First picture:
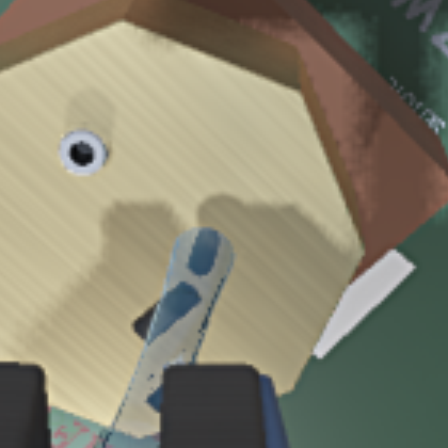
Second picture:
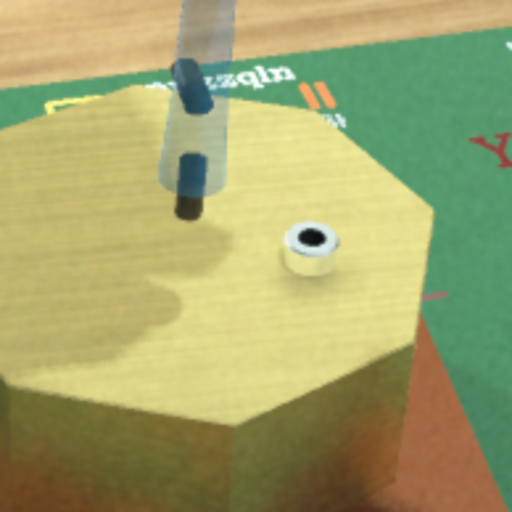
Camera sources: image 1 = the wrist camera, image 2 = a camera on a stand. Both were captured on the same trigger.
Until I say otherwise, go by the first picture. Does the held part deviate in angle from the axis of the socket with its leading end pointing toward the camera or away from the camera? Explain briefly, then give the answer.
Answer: Leading end at (209, 238)
50 mm back along its center line: (144, 427)
If it were straight, that would be at (183, 429)
The difference has a component of 10.1 px away from the camera
At about 7.16 px/mm, that's 10.1 / 7.16 = 1.4 mm
Its back end leans asin(1.4 / 50) = 2° that way, so its leading end points toward the camera
Final answer: toward
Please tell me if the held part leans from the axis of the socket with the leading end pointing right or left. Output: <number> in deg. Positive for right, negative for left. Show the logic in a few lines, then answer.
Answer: Leading end at (209, 238)
50 mm back along its center line: (144, 427)
If it were straight, that would be at (183, 429)
The difference has a component of 37.7 px left
At about 8.86 px/mm, that's 37.7 / 8.86 = 4.3 mm
Its back end leans asin(4.3 / 50) = 5° that way, so its leading end points right
Final answer: 5
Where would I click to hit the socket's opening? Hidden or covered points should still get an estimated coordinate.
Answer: (82, 153)
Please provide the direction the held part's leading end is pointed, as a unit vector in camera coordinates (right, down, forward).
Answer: [0.16, -0.38, 0.91]
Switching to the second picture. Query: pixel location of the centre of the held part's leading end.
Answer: (188, 213)
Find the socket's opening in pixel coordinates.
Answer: (312, 237)
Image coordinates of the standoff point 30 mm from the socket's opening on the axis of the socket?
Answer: (327, 69)
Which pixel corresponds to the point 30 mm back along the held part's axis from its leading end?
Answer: (207, 20)
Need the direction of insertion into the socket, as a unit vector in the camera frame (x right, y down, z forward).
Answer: [-0.05, 0.82, 0.57]
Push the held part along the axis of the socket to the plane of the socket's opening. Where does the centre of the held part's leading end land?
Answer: (184, 294)
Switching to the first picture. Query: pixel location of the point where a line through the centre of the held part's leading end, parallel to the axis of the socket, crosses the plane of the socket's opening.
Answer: (214, 201)
